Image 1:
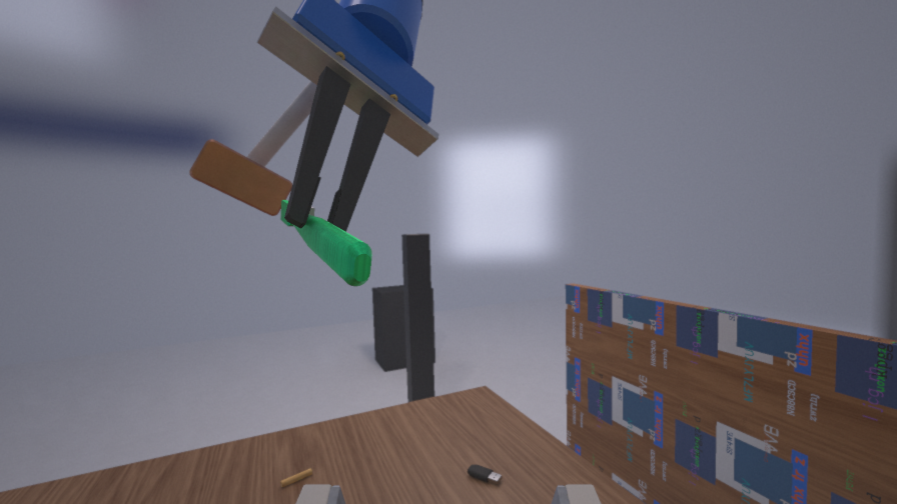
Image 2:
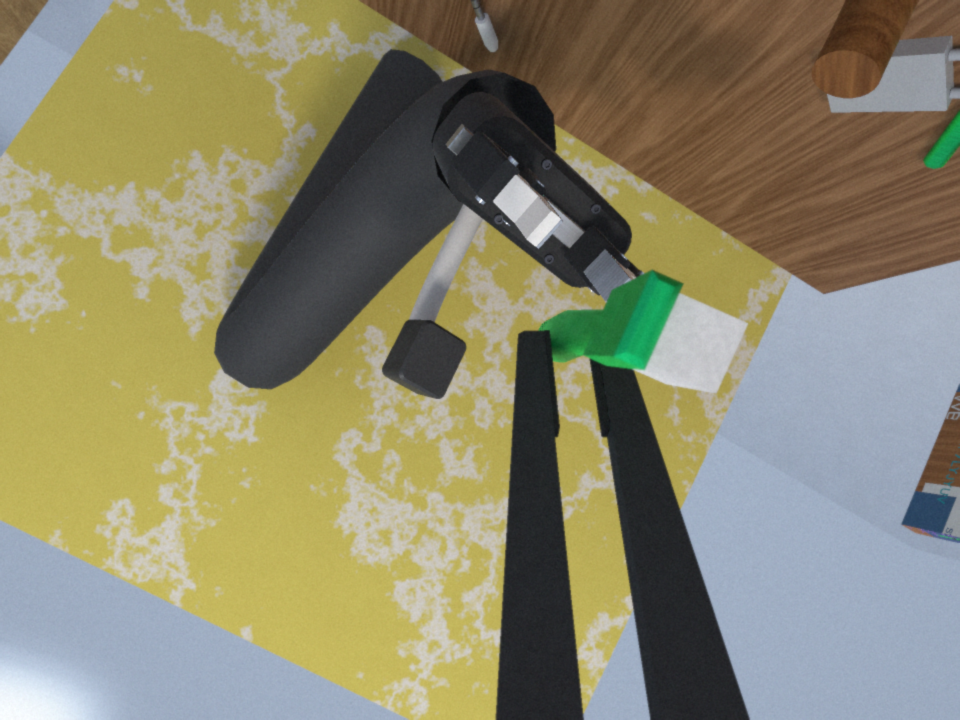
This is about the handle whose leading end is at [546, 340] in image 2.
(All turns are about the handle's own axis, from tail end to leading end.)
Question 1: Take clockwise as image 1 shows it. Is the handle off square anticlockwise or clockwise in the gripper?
anticlockwise
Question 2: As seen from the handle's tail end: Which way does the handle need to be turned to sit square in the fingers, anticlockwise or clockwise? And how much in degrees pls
anticlockwise, 24°
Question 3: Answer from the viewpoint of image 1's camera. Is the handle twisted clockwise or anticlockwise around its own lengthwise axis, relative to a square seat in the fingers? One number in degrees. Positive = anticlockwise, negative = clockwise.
24
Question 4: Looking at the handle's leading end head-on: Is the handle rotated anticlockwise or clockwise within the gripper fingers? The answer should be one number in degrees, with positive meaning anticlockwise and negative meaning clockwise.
24
